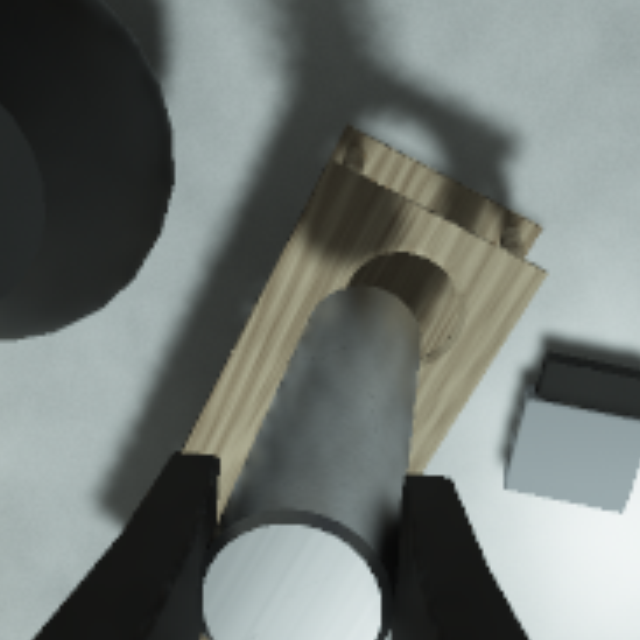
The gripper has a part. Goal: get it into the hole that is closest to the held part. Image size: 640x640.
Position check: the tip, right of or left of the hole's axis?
Left

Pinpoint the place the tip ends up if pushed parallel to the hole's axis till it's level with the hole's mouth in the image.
[373, 297]

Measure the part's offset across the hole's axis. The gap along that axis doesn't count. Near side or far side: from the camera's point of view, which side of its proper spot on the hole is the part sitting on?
Near side

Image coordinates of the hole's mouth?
[400, 309]

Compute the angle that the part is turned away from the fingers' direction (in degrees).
5 deg

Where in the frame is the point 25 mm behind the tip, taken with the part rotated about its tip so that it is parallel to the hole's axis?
[349, 392]

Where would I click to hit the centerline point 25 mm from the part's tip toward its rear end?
[352, 378]

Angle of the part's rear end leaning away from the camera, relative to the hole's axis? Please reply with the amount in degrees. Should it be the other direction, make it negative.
-7

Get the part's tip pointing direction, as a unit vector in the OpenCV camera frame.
[0.13, -0.34, 0.93]

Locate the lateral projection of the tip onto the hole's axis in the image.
[391, 354]

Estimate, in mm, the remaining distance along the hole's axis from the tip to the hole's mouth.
26.1 mm

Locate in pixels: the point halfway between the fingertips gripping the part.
[305, 538]
